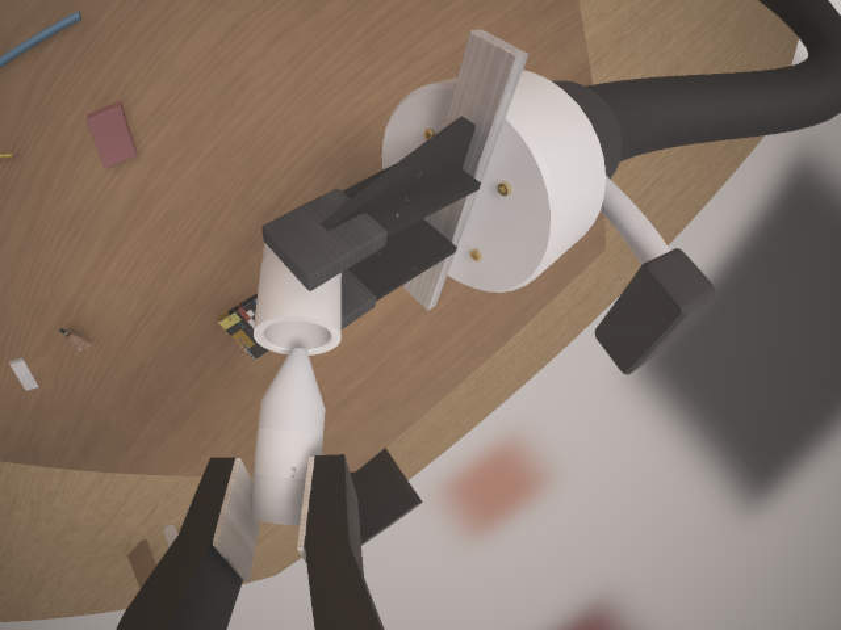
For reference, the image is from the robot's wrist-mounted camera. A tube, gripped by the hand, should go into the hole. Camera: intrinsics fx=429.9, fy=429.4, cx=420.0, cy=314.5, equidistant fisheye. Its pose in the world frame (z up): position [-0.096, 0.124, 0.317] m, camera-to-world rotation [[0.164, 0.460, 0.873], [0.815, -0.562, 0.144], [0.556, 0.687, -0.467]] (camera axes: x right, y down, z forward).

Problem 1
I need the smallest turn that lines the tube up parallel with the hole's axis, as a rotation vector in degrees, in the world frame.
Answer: [-8, -5, -3]

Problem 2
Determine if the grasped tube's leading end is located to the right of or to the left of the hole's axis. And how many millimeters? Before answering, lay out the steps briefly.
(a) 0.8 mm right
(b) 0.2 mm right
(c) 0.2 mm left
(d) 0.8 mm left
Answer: Tip at (299, 350), hole at (297, 337)
Gap along the axis ≈ 0.9 mm
Pushed straight in, it lands at (299, 347)
Its miss has a component of 2.9 px right
Scale that way ≈ 3.59 px/mm
Offset = 2.9 / 3.59 = 0.8 mm
Answer: a

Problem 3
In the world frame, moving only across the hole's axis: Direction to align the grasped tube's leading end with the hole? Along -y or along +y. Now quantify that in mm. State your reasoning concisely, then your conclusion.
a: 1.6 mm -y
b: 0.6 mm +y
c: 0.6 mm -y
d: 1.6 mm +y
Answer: Move right ≈ -0.8 mm, along [0.42, 0.79, 0.44]
Move to the far side ≈ -6.0 mm, along [0.91, -0.37, -0.21]
y: -0.8 × 0.79 + -6.0 × -0.37 = 1.6 mm
Answer: d

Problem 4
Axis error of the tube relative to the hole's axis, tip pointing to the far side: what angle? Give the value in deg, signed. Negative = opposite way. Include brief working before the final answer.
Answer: Tip at (299, 350)
30 mm back along its center line: (288, 457)
If it were straight, that would be at (298, 456)
The difference has a component of 2.9 px to the far side
At about 0.68 px/mm, that's 2.9 / 0.68 = 4.3 mm
Its tail end leans asin(4.3 / 30) = 8° that way, so its tip points to the near side
Answer: -8

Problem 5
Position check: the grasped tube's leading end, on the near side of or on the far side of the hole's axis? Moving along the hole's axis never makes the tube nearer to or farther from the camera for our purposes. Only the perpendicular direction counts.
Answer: far side

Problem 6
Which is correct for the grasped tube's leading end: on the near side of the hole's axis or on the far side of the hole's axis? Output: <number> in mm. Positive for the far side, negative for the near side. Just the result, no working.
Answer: 6.0

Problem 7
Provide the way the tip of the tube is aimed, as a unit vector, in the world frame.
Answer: [-0.09, 0.60, -0.79]

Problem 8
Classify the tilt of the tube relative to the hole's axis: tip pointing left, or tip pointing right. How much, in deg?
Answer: 5° right

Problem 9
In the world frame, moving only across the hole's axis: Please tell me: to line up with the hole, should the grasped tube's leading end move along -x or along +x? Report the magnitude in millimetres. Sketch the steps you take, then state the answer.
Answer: Move right ≈ -0.8 mm, along [0.42, 0.79, 0.44]
Move to the far side ≈ -6.0 mm, along [0.91, -0.37, -0.21]
x: -0.8 × 0.42 + -6.0 × 0.91 = -5.8 mm
Answer: 5.8 mm -x

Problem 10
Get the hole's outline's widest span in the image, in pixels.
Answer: 67

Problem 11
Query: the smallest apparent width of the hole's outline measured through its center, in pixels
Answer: 30

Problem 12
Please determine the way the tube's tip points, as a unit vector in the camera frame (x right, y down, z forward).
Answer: [0.04, -0.93, 0.37]

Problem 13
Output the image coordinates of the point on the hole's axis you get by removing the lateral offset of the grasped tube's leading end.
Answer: (297, 340)

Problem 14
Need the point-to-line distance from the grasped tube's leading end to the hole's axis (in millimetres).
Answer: 6.0
